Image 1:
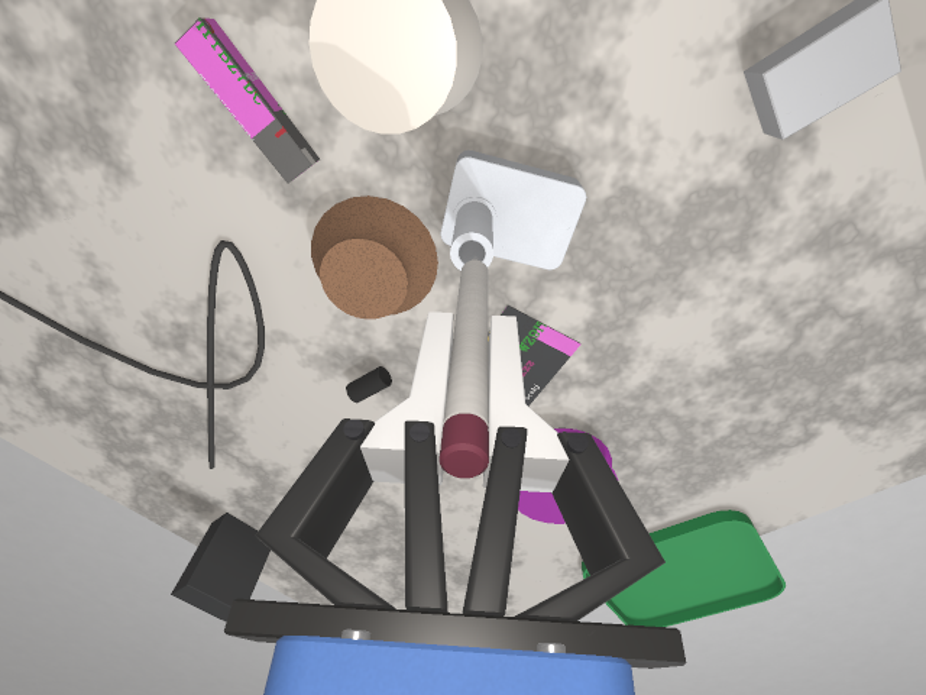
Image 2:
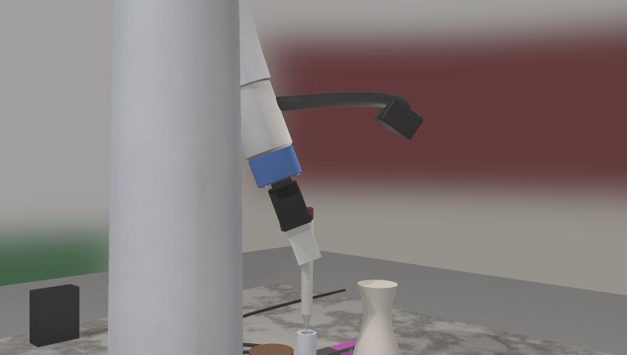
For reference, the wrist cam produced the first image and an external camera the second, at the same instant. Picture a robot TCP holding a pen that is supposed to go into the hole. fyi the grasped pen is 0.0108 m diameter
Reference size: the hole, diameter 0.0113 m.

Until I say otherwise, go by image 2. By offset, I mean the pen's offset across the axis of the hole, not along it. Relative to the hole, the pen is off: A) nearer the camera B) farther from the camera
A
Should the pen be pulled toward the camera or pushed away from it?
pushed
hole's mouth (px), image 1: (471, 253)
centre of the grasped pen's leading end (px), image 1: (475, 257)
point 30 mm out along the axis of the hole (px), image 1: (469, 284)
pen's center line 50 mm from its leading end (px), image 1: (472, 315)
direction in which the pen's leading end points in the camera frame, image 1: [0.05, -0.55, 0.83]
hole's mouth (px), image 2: (307, 332)
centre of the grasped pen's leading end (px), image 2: (306, 330)
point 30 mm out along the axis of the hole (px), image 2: (307, 300)
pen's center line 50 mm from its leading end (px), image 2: (307, 277)
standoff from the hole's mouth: 2.3 mm
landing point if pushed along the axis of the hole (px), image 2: (306, 332)
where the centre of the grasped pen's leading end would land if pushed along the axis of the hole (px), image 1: (475, 255)
